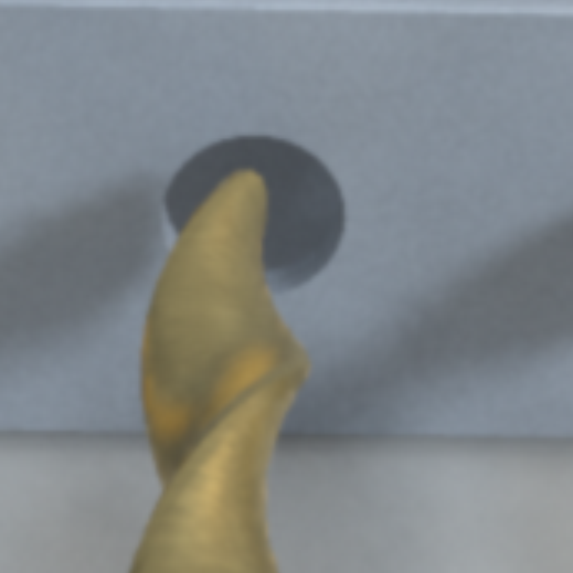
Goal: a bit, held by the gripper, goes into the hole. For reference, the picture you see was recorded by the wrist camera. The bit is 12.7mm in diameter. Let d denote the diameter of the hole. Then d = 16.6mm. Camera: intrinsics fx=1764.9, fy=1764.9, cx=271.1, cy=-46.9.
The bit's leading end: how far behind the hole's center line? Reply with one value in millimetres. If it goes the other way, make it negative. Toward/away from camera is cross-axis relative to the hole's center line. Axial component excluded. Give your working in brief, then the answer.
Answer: Leading end at [228, 234], hole at [253, 217]
Gap along the axis ≈ 9.5 mm
Pushed straight in, it lands at [229, 181]
Its miss has a component of 36.7 px toward the viewer
Scale that way ≈ 9.87 px/mm
Offset = 36.7 / 9.87 = 3.7 mm
So: -3.7

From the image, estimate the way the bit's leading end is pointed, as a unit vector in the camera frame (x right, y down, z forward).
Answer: [-0.01, -0.35, 0.93]

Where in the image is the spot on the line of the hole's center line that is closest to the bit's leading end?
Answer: [254, 272]

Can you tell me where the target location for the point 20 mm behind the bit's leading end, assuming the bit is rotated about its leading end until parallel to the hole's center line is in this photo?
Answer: [226, 370]

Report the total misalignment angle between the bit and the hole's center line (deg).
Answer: 0°
